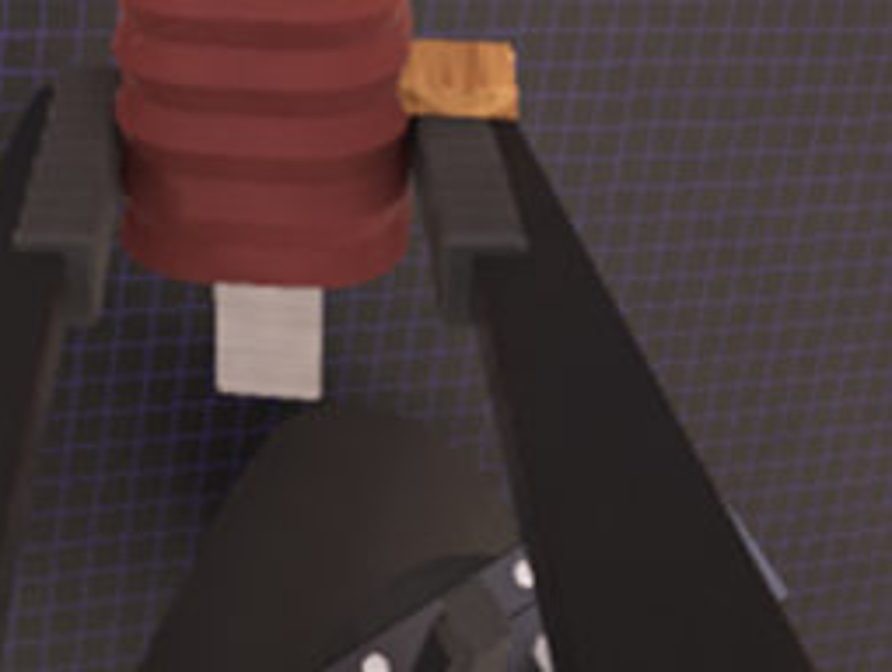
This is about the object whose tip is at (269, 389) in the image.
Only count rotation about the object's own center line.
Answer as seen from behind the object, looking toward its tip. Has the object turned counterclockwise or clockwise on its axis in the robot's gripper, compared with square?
clockwise
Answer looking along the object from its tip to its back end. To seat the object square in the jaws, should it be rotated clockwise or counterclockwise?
clockwise
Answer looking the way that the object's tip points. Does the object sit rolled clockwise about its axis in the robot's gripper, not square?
yes
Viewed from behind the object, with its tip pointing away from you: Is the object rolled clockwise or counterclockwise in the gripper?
clockwise
